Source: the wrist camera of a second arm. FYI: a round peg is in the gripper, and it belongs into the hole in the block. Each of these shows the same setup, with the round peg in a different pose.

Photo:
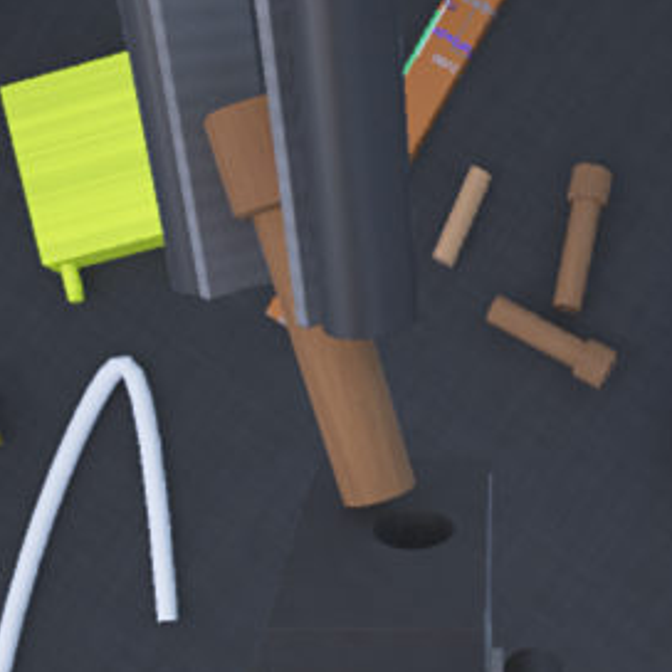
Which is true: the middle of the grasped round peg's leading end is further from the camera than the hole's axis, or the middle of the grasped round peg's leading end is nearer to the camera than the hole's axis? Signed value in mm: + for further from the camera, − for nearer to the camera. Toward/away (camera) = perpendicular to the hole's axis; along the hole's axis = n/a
4

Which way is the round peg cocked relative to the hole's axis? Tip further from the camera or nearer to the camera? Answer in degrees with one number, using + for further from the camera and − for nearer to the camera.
-13.5

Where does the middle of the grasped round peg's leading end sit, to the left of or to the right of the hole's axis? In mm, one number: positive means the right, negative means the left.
-4

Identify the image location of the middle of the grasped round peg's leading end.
(379, 493)

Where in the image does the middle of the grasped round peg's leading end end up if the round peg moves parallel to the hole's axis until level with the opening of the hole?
(381, 514)

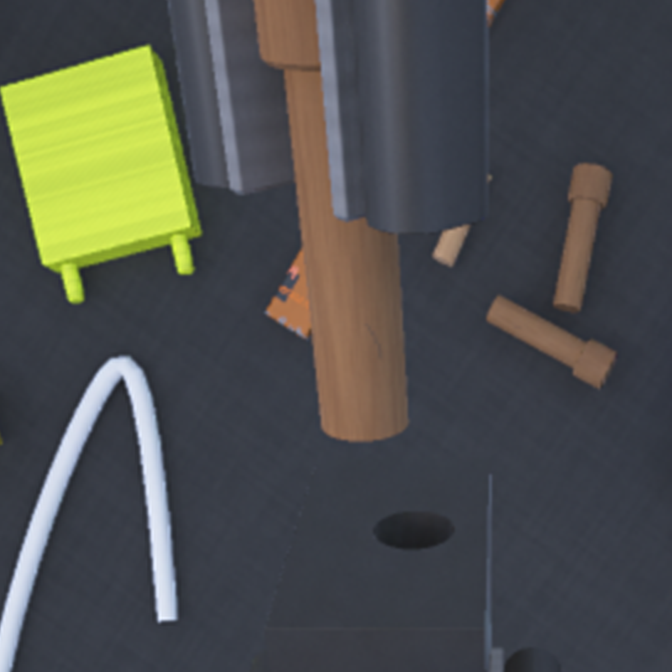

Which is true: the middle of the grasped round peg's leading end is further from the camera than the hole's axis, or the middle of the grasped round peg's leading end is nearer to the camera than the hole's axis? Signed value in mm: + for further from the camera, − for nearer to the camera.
-9

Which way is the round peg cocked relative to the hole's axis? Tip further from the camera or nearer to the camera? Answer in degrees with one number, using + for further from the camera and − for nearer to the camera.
0.1

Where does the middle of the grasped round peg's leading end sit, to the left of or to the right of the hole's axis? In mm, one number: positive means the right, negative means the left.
-5

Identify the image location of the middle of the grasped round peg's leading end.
(365, 423)

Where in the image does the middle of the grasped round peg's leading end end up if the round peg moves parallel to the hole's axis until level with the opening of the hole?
(376, 568)

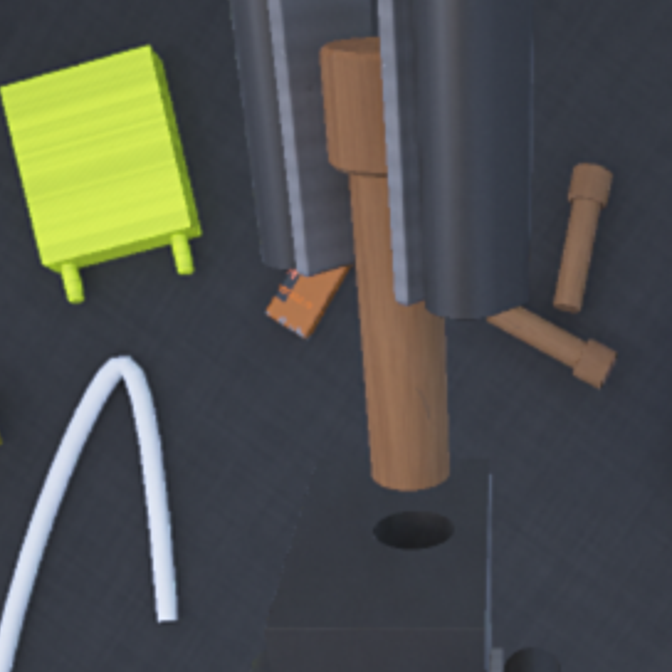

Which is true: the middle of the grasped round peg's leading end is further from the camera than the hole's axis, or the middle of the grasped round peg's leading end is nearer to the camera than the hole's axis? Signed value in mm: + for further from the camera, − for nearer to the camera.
0

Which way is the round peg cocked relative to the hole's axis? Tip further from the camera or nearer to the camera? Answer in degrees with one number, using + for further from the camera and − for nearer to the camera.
0.0

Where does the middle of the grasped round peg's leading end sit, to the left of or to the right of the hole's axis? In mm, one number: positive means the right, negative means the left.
0

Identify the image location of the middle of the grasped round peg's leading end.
(410, 472)

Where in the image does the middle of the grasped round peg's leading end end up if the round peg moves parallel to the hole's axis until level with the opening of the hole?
(414, 529)

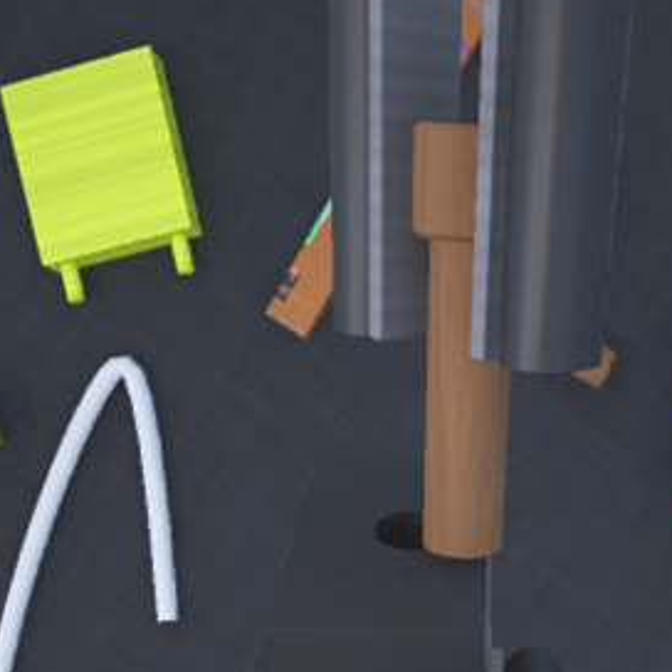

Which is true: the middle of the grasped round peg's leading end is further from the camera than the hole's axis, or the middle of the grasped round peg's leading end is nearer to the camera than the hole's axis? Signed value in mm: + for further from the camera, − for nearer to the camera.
-6

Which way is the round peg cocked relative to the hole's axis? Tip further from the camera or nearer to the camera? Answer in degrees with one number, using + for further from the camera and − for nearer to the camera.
-10.0

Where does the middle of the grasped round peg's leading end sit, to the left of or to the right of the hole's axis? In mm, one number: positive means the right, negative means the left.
6

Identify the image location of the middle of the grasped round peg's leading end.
(462, 544)

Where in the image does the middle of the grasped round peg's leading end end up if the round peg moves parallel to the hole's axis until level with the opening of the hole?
(462, 552)

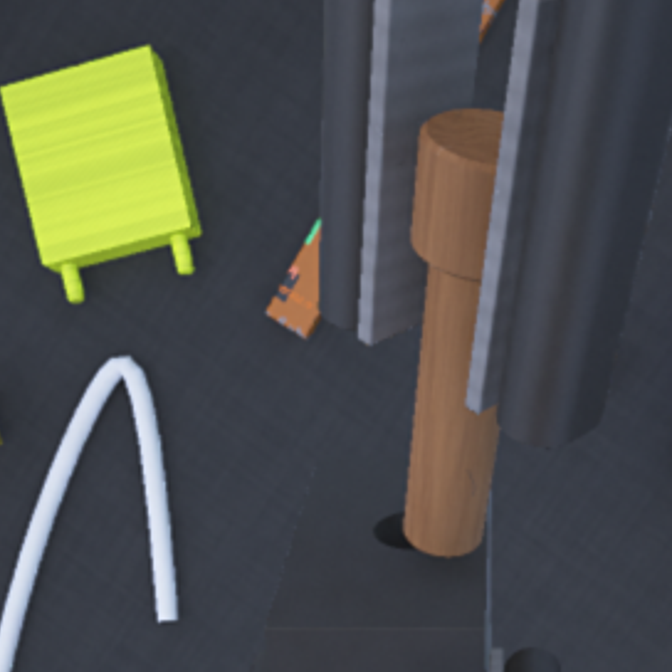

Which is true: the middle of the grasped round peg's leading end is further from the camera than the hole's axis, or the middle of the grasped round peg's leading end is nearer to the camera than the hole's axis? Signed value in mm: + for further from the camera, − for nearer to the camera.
-7

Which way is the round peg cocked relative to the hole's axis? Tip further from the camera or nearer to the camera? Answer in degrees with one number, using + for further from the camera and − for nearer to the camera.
11.2

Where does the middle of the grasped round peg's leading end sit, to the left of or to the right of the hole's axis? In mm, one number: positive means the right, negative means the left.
3

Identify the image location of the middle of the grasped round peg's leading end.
(443, 530)

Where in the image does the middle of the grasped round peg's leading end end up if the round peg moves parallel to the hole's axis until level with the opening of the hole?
(444, 556)

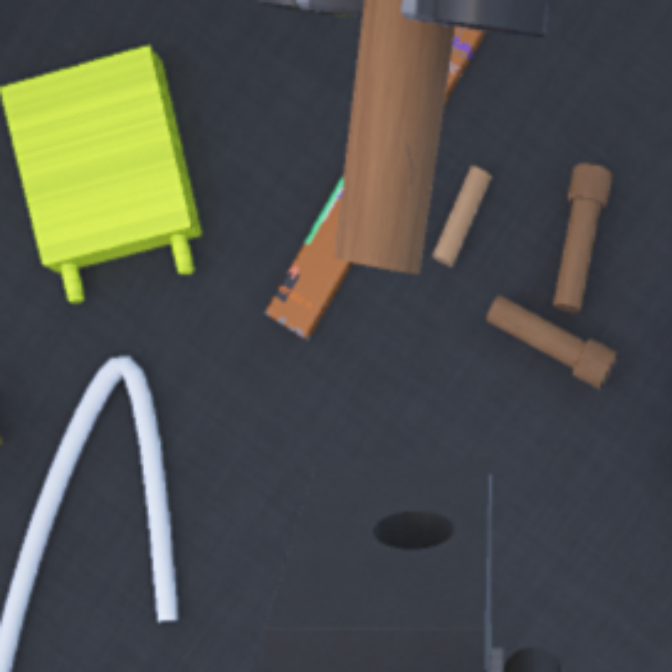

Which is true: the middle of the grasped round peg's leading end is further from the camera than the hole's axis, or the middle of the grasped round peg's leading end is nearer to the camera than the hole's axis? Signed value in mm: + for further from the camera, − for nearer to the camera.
2

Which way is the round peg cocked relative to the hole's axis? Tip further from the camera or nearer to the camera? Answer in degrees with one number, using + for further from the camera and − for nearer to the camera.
-13.7

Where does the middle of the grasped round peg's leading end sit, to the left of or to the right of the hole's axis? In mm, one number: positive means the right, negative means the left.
-2

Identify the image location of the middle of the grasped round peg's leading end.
(377, 265)

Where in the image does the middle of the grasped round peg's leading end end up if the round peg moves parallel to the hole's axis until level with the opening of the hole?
(394, 523)

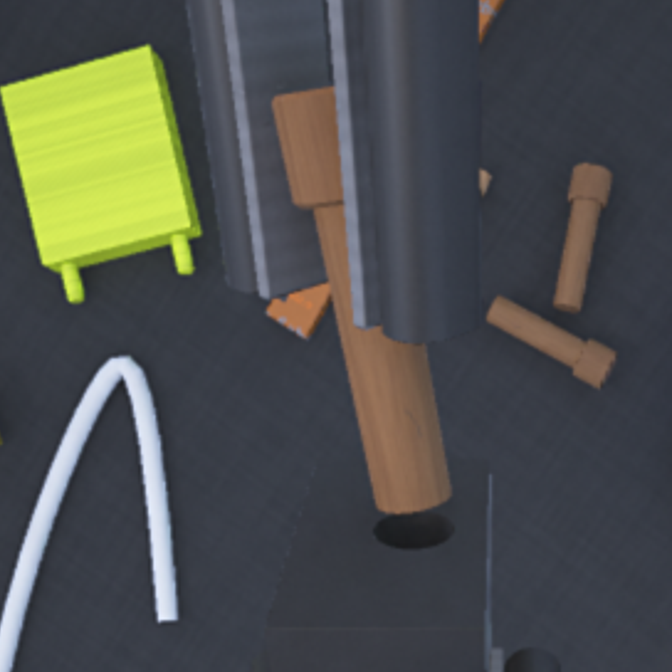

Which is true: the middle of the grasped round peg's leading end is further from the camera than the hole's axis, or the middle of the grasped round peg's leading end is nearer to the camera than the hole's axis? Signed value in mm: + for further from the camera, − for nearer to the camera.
0

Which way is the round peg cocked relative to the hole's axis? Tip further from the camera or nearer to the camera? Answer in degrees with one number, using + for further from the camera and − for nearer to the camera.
-7.7

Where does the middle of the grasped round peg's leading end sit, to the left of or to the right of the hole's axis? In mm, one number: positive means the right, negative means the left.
0

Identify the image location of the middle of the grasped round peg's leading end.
(413, 498)

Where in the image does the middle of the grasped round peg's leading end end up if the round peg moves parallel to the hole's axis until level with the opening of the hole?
(415, 529)

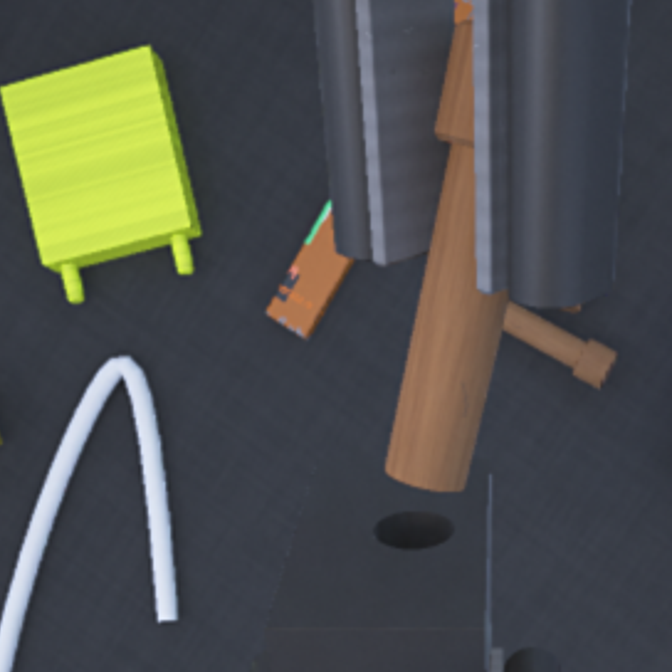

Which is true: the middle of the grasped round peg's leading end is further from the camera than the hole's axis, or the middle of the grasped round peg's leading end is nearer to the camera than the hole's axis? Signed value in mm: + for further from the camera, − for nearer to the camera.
-7

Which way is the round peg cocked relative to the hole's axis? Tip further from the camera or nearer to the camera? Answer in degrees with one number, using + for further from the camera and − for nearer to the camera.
-11.0

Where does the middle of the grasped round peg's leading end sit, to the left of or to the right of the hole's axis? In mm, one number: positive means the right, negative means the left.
2

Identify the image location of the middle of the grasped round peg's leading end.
(424, 478)

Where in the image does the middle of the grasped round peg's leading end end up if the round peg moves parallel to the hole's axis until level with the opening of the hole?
(428, 556)
